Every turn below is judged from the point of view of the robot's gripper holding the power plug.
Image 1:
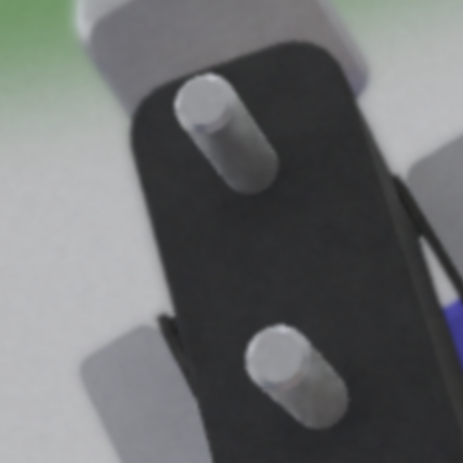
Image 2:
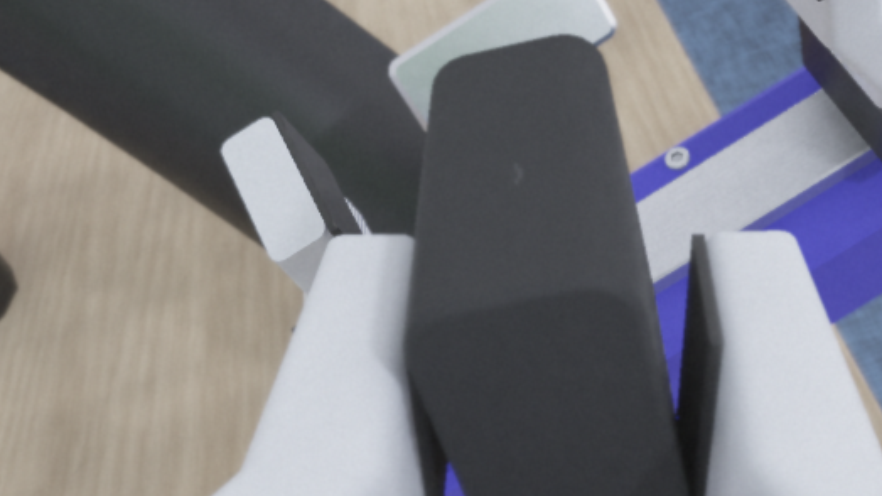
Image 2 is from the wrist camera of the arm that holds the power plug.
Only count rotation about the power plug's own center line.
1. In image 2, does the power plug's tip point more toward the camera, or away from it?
away
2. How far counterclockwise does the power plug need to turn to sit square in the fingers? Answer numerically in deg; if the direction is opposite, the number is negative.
-12
